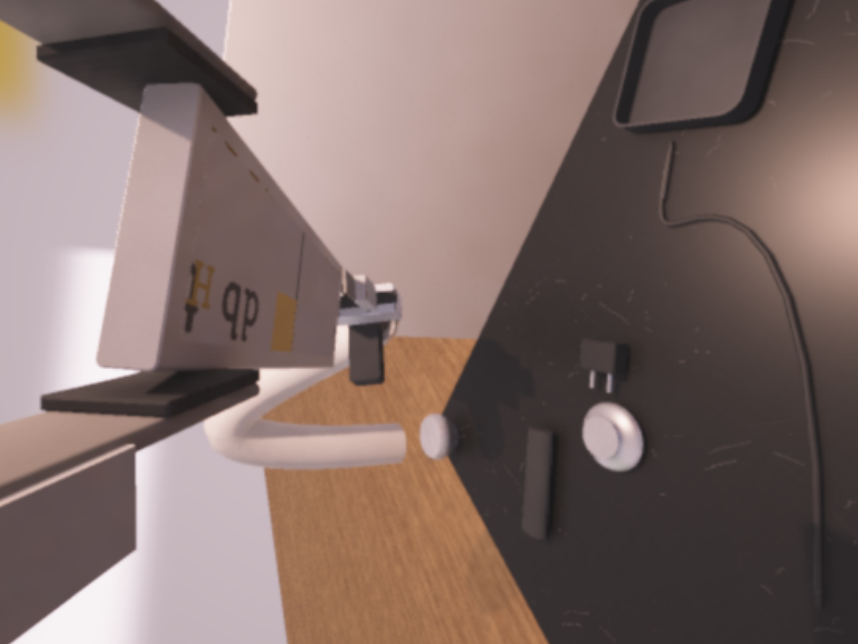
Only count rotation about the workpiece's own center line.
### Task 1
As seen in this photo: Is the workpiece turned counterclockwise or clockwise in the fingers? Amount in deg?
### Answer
clockwise, 4°

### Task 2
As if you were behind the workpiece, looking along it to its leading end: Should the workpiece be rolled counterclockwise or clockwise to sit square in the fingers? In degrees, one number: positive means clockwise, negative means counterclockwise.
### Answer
-4
